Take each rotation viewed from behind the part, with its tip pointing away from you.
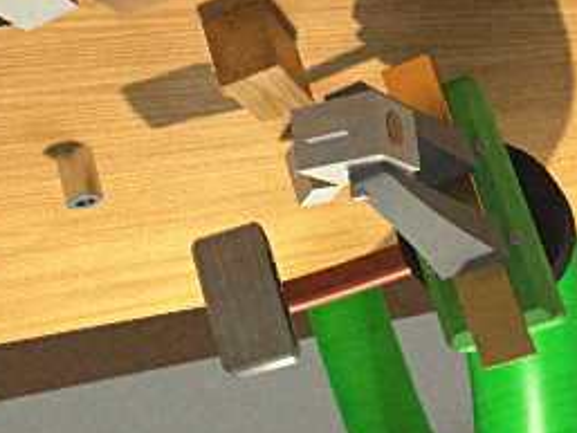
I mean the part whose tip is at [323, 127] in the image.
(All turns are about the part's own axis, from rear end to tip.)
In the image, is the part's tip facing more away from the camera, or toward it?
toward
